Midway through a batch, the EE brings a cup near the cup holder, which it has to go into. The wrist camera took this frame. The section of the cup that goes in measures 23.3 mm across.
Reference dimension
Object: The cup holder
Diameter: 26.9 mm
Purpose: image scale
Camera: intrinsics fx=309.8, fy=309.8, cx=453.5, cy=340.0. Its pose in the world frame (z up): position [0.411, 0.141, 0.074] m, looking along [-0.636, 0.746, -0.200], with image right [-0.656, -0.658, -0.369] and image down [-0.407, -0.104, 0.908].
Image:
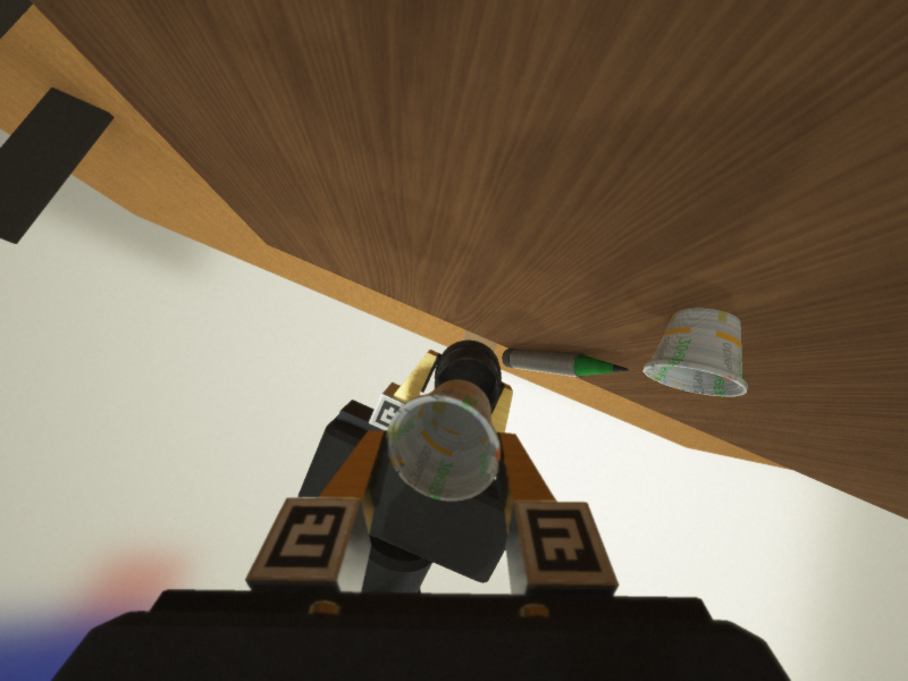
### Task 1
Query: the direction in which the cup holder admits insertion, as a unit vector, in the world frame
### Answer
[-0.56, 0.70, -0.44]
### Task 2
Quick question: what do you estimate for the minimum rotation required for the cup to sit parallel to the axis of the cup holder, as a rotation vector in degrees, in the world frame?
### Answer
[4, -1, -7]
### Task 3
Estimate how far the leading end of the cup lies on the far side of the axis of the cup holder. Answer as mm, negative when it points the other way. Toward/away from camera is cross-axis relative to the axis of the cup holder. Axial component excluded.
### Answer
-0.4
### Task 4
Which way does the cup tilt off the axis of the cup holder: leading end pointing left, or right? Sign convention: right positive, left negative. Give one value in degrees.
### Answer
+8.4
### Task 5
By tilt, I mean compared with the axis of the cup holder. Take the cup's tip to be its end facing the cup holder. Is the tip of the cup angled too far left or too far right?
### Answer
Too far right
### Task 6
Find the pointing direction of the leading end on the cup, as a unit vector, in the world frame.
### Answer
[-0.65, 0.59, -0.48]
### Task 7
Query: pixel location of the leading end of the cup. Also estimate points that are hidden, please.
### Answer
[459, 408]
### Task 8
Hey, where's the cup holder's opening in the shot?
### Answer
[466, 388]
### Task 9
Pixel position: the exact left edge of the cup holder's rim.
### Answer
[436, 385]
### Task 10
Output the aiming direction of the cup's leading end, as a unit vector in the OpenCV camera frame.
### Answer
[0.22, -0.23, 0.95]
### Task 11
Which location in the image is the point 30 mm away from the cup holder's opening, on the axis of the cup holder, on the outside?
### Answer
[464, 422]
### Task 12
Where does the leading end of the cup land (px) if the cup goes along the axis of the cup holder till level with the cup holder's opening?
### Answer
[462, 387]
